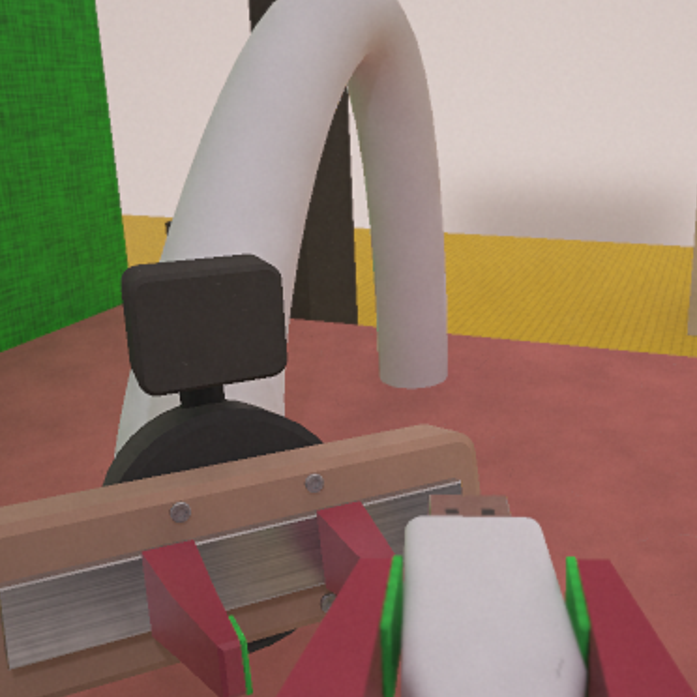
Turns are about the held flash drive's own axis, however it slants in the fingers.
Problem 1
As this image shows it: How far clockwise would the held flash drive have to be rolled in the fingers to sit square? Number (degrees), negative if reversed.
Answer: -2.9

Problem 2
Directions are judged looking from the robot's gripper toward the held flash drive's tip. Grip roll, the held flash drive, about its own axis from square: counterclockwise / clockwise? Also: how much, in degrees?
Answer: clockwise, 2.9 degrees

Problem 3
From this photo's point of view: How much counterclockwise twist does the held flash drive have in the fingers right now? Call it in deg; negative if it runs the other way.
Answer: -2.9

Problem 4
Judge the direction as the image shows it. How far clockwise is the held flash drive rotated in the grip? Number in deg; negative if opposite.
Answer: 2.9
